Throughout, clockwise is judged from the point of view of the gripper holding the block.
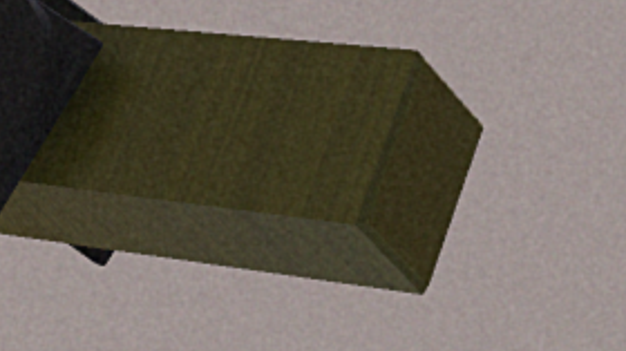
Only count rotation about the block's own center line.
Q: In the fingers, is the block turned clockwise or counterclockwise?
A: Counterclockwise

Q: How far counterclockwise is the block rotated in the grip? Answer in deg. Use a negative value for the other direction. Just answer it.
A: 12
